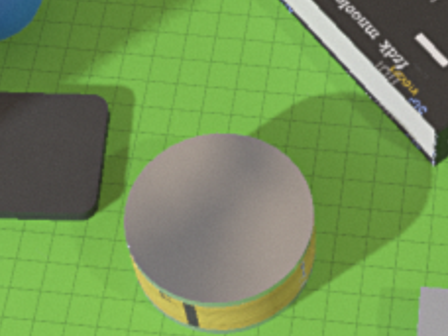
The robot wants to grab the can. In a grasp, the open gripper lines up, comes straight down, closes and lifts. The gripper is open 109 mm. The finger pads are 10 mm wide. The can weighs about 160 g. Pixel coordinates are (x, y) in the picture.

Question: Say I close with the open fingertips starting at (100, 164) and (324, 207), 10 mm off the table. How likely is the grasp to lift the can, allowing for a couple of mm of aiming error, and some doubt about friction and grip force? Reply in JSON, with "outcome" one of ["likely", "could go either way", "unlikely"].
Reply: {"outcome": "could go either way"}
